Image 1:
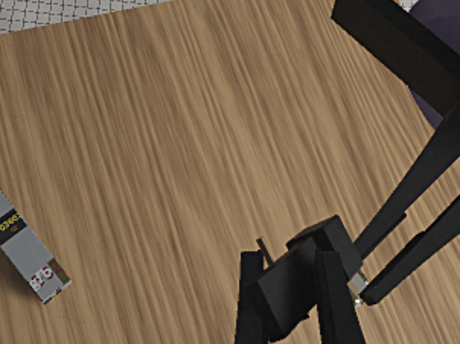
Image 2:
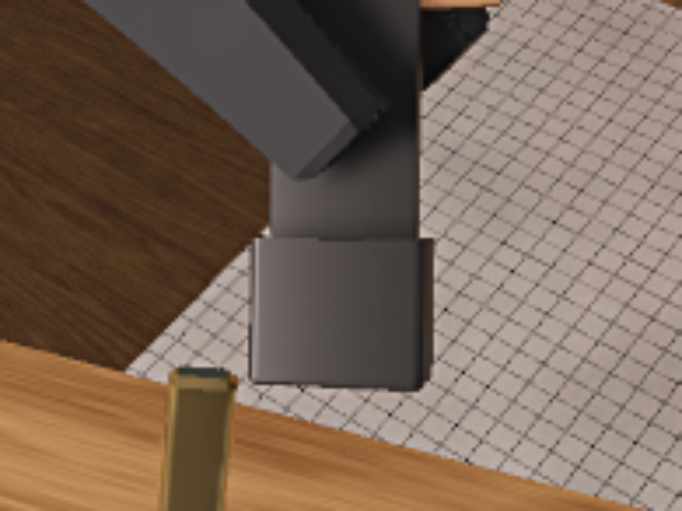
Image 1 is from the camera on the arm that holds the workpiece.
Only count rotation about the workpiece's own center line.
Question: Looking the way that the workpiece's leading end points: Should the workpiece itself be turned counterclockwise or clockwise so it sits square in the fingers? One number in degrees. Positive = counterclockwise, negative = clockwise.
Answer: -30
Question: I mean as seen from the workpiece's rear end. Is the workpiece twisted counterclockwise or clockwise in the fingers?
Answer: Counterclockwise
